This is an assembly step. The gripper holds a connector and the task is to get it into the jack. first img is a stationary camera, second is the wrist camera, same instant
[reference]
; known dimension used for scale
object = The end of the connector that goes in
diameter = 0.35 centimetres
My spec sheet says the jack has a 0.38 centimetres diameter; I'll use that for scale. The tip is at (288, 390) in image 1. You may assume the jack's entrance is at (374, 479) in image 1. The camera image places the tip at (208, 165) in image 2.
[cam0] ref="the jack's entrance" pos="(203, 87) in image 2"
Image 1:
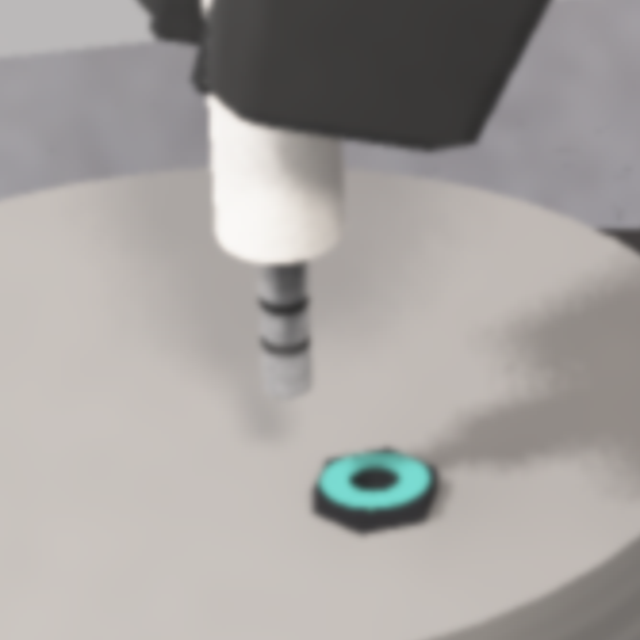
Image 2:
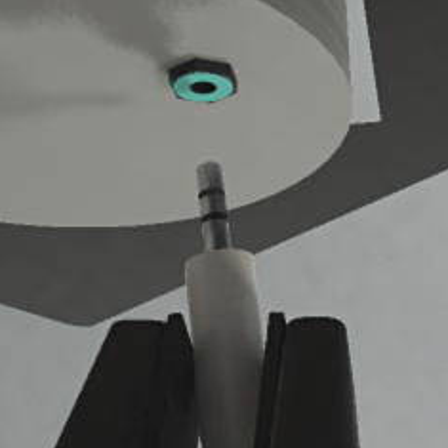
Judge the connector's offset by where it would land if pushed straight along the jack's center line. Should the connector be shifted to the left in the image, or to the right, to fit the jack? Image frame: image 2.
It should be shifted to the left.
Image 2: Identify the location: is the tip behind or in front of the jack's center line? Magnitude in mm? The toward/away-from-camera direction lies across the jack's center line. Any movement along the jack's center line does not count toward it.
5.9 mm behind
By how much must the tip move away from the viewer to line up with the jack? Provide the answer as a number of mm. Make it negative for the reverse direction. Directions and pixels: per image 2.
-5.9
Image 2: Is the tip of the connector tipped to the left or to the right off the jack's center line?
Left
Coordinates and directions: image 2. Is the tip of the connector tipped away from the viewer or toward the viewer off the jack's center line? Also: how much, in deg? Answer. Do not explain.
1° away
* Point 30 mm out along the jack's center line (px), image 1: (354, 112)
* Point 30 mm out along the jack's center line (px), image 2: (199, 303)
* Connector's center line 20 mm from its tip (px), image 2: (223, 306)
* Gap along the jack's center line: 8.8 mm
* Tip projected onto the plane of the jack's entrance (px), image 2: (209, 107)
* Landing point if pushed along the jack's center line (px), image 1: (295, 492)
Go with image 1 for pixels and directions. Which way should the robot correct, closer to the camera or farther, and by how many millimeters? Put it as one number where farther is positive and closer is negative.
+1.2 mm
